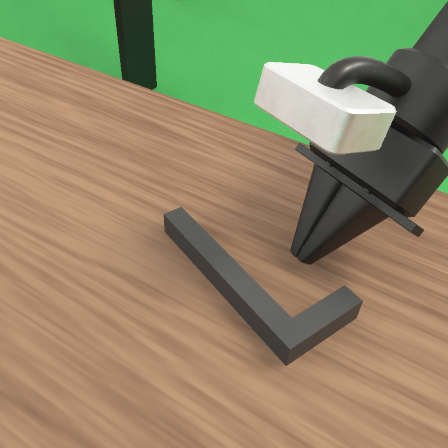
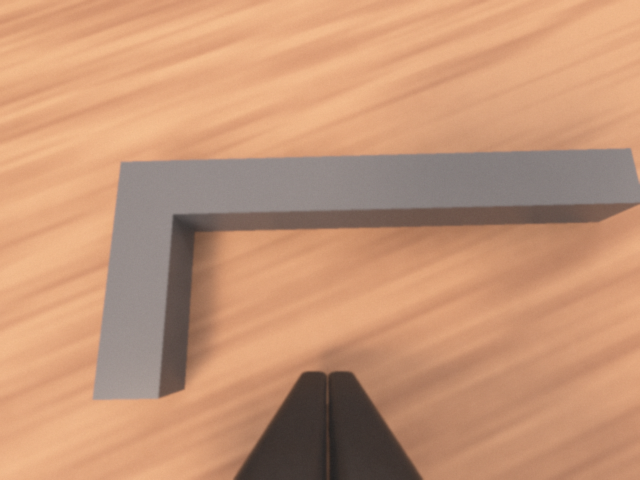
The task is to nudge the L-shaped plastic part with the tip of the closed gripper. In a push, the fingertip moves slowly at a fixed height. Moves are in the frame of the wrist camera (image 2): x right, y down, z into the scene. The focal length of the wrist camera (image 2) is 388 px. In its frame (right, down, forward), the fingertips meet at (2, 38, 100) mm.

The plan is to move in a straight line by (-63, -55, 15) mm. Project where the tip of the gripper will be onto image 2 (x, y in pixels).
(113, 185)

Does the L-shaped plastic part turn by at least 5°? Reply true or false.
true
